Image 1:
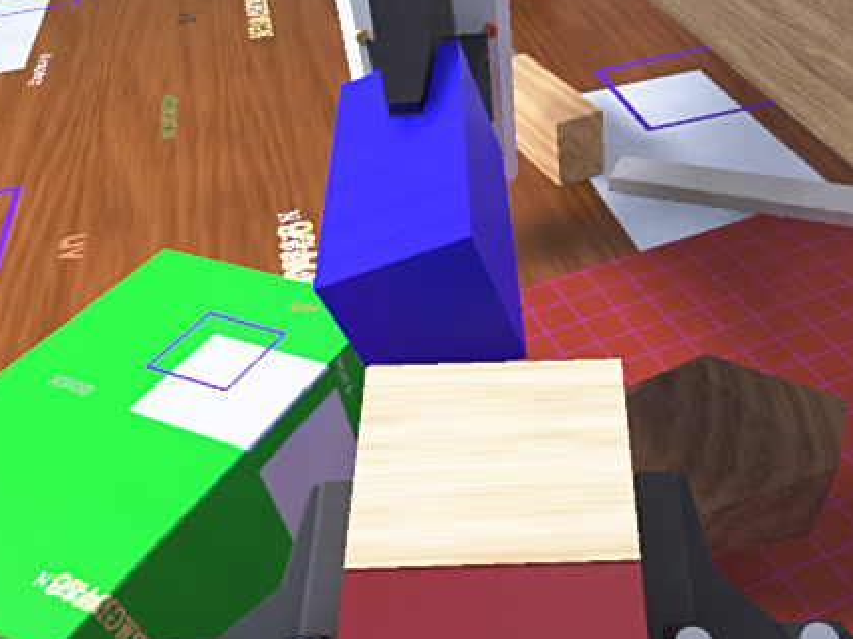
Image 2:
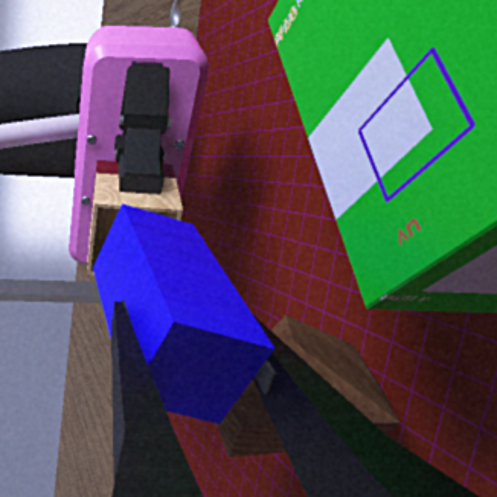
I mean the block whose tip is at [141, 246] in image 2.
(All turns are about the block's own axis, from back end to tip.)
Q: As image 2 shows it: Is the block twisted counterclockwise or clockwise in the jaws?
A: clockwise
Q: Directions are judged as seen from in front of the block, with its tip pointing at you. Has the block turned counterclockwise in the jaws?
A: yes
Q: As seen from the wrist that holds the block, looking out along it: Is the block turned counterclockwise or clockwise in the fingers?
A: clockwise
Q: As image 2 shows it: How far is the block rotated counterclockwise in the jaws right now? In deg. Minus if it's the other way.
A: -17
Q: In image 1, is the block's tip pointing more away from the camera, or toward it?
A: toward
